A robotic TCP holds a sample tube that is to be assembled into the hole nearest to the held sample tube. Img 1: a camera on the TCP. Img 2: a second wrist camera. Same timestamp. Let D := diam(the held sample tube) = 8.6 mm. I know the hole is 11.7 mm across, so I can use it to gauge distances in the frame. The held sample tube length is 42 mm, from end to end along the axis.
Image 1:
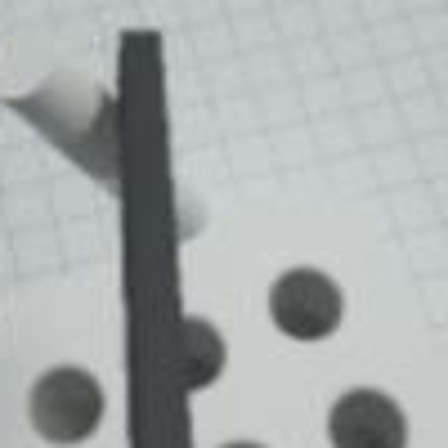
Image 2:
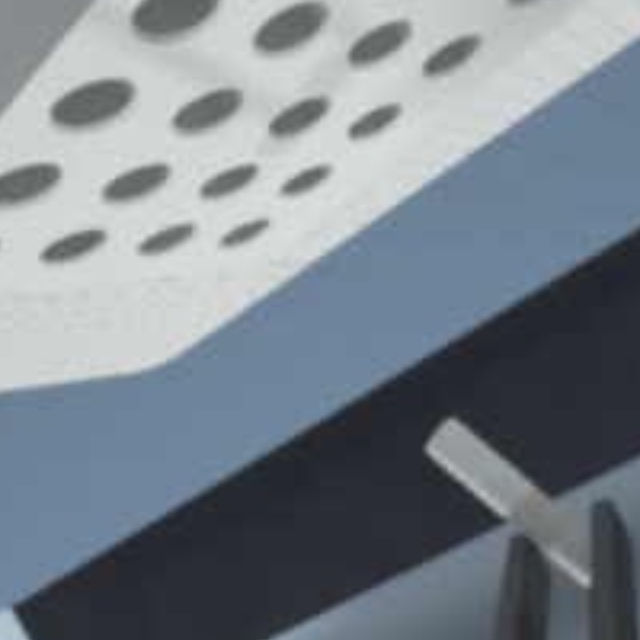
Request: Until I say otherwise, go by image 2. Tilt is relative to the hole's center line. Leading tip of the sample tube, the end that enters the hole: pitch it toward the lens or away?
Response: Toward the lens
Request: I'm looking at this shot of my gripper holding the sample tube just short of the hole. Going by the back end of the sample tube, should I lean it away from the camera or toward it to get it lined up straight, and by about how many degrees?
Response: Away from the camera, 6°
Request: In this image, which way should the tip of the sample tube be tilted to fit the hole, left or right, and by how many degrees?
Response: Right, 22 degrees
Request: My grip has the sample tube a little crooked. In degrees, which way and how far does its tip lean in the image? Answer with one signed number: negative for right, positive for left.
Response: 22°
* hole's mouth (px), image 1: (186, 352)
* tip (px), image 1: (181, 213)
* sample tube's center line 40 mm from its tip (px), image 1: (30, 71)
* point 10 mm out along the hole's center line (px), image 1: (186, 330)
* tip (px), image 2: (439, 434)
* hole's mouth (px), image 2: (308, 181)
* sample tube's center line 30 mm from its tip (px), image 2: (553, 530)
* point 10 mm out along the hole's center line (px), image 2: (332, 227)
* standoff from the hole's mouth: 56.2 mm
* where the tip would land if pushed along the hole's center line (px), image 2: (306, 180)
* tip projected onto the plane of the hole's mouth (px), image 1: (186, 360)
